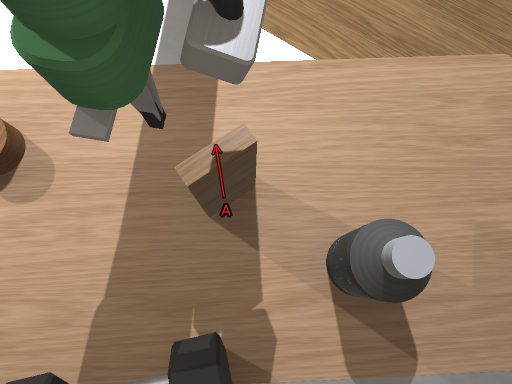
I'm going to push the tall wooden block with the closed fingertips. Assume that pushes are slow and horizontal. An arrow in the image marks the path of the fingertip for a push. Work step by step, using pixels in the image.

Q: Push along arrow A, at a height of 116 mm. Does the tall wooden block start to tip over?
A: Center of mass: (223, 178)
Path: (224, 196) to (215, 145)
The push is 116 mm up, and the edge of the base is 10 mm past the center of mass.
Tipping takes table friction over about 0.1, and most tables have more.
Answer: Yes.
